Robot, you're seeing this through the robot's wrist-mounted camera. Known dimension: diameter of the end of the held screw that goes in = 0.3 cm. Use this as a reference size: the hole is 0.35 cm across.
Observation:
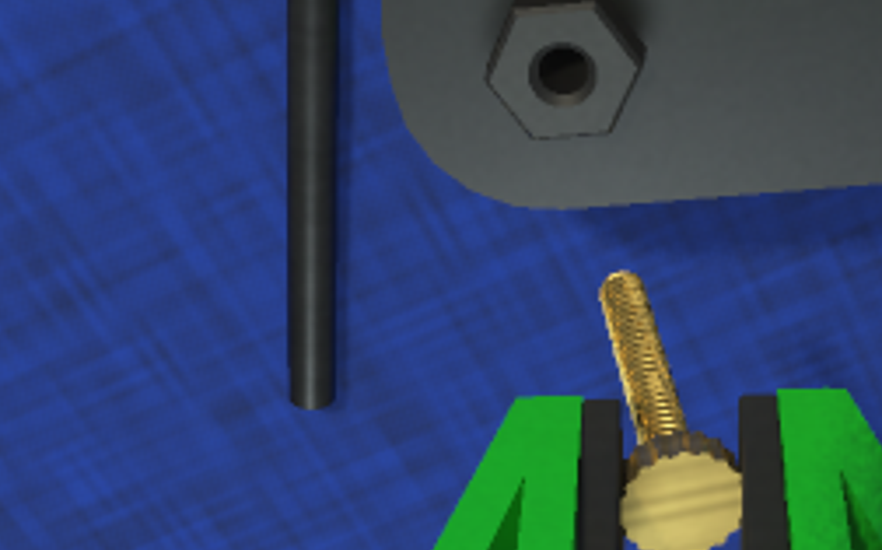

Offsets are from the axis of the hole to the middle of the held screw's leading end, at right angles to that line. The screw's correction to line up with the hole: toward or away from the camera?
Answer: Toward
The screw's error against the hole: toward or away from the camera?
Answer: Away
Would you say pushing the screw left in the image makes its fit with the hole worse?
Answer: No
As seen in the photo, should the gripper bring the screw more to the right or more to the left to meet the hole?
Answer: It should bring it more to the left.
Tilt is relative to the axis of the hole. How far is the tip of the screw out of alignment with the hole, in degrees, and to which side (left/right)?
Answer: 11 degrees, left
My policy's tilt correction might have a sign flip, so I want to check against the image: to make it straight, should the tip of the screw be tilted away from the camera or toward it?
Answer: The tip should be tilted toward the camera.
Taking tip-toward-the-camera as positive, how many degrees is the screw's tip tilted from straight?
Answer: -2 degrees
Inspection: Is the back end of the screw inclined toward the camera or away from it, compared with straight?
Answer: The back end is inclined 2° toward the camera.
